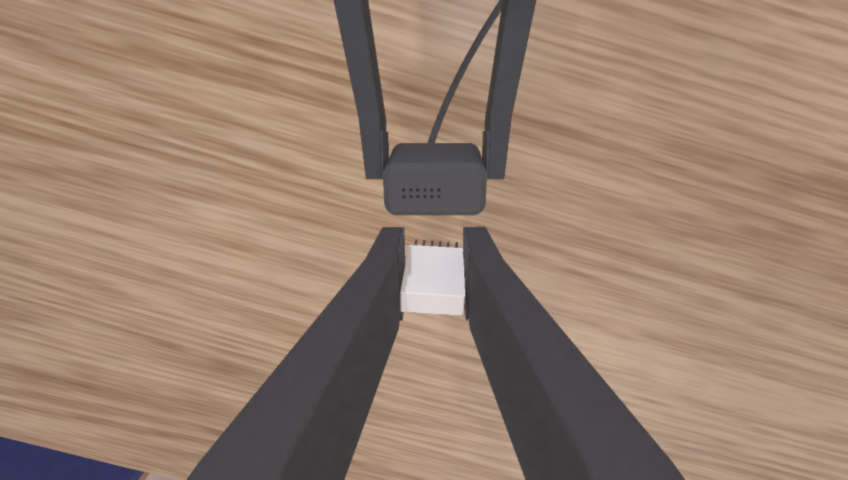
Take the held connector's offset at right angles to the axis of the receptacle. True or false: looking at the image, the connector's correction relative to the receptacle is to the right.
False
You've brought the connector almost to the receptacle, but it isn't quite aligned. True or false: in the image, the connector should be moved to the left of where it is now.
True
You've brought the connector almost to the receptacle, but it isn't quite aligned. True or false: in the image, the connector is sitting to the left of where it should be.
False
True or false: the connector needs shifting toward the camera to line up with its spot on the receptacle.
True
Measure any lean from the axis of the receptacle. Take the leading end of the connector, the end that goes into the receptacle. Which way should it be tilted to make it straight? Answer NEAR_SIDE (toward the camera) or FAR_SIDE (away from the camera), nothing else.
FAR_SIDE
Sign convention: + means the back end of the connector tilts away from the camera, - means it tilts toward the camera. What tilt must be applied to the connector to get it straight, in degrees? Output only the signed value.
-3
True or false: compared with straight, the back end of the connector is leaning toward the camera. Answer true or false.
false
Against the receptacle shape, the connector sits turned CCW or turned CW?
CW
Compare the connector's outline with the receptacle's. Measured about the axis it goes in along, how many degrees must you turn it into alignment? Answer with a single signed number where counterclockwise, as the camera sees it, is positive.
+3 degrees
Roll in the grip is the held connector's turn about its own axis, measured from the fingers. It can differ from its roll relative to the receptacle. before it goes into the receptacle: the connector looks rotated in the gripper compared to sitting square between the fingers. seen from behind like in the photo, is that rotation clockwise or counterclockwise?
clockwise
